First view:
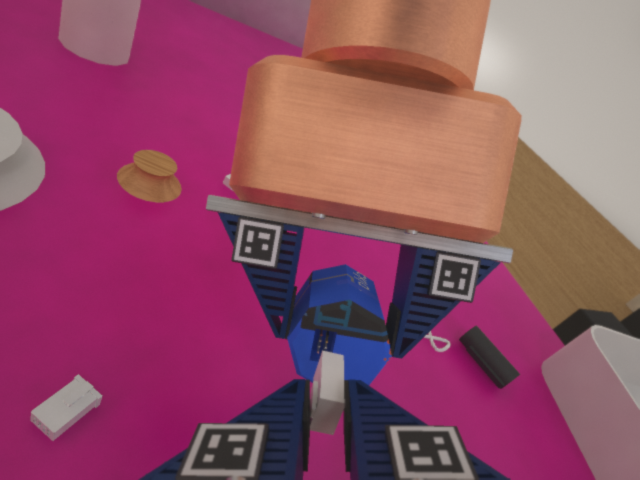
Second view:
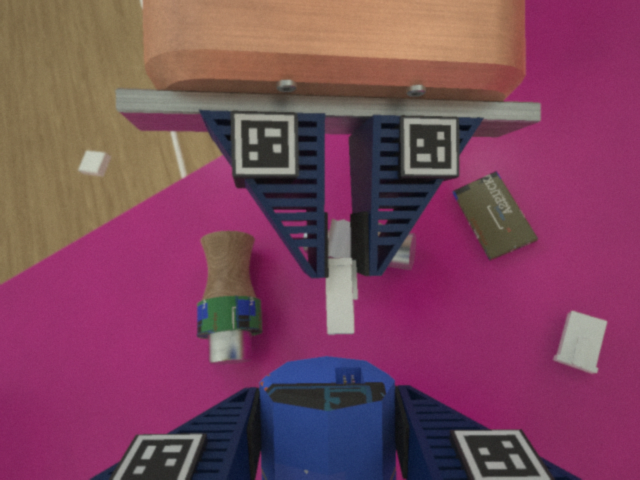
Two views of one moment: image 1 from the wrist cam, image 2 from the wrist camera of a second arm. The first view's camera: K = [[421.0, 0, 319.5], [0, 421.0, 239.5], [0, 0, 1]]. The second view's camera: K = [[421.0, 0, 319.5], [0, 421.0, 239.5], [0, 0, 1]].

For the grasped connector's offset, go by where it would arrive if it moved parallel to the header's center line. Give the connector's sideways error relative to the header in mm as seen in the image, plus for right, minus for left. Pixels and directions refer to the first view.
+2 mm
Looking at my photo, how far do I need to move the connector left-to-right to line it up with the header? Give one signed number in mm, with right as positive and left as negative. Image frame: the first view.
-2 mm
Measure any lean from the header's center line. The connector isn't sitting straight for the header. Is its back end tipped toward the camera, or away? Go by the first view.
Away
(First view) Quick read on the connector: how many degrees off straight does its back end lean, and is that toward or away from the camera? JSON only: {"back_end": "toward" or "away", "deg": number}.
{"back_end": "away", "deg": 11.1}
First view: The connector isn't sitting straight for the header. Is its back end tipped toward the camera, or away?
Away
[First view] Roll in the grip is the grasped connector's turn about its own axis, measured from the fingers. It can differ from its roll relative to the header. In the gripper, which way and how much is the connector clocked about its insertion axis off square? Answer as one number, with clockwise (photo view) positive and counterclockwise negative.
14.5°
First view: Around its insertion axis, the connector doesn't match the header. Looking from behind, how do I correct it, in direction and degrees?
Counter-clockwise by 4.5°
